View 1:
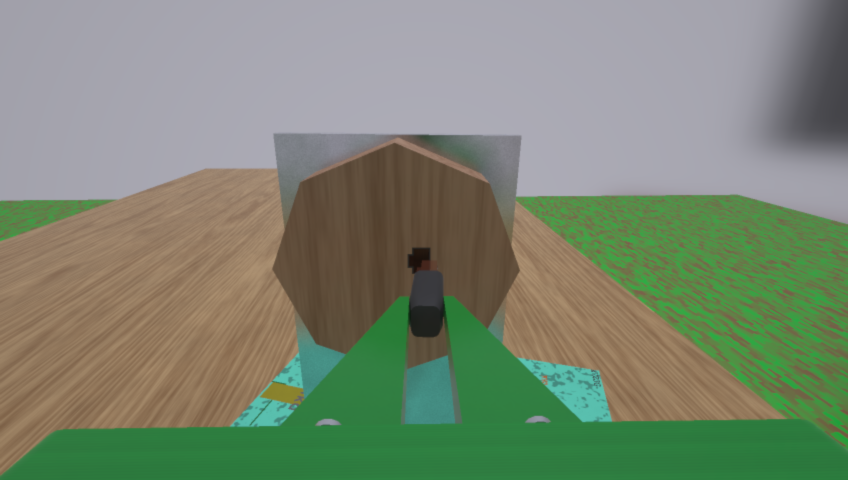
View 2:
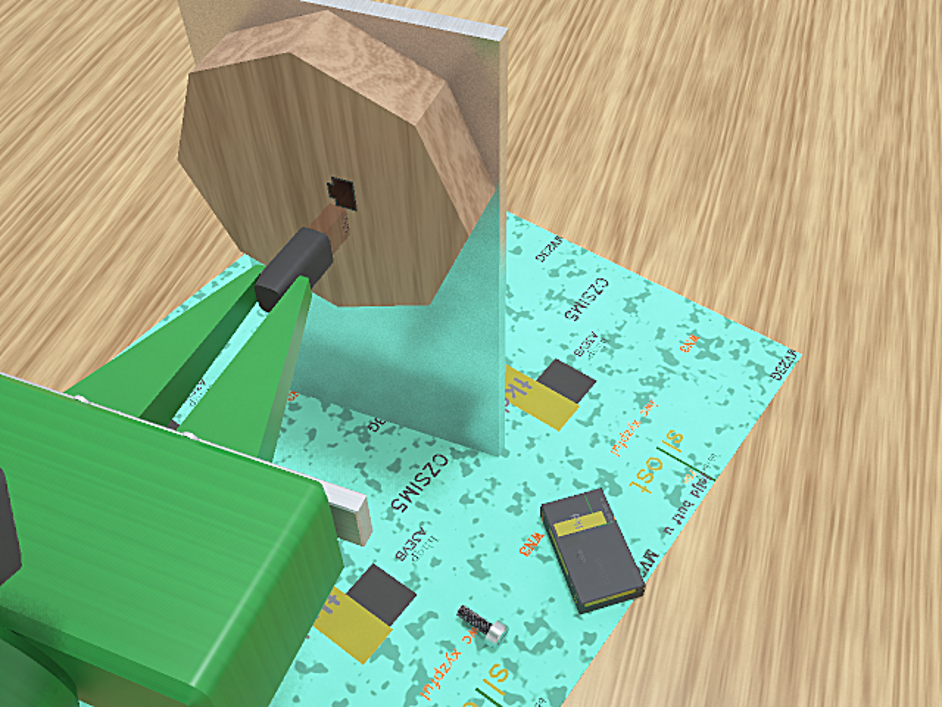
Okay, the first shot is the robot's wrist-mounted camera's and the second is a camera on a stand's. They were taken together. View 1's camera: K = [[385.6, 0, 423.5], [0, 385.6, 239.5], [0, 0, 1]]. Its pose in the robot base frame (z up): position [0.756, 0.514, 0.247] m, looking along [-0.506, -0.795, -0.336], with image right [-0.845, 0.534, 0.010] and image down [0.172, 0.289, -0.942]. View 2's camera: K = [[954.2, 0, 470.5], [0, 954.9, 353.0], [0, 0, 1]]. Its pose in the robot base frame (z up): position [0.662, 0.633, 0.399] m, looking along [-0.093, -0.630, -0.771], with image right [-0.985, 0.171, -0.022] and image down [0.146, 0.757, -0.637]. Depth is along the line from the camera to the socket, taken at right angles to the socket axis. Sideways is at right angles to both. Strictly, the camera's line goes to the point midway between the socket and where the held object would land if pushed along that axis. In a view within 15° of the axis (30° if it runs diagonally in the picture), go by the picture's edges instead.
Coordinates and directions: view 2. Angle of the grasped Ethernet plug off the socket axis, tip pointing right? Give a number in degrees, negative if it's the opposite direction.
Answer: 4.1
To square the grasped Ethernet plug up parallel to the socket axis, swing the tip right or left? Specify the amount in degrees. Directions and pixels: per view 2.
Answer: Left, 4.1°
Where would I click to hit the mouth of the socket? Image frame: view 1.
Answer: (421, 261)
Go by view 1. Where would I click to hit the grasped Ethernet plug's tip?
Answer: (429, 272)
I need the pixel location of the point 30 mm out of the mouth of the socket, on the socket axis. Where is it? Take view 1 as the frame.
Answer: (421, 290)
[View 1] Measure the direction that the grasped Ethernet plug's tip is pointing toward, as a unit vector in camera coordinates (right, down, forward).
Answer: [0.05, -0.29, 0.96]
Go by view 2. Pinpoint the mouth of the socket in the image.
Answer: (344, 194)
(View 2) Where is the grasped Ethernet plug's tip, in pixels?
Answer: (340, 218)
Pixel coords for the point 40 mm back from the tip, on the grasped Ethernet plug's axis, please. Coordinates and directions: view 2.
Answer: (276, 292)
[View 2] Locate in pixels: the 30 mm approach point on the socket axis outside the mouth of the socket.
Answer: (303, 250)
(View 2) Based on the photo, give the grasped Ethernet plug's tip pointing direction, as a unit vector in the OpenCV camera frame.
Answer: [0.42, -0.67, 0.60]
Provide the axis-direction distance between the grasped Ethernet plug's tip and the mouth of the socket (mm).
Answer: 11.0 mm
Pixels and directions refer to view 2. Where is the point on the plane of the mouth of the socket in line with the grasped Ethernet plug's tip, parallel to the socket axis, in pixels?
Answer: (354, 198)
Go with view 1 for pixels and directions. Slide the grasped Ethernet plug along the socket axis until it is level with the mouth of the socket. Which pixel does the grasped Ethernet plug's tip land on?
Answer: (429, 262)
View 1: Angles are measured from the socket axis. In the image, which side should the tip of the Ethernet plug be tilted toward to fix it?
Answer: Left
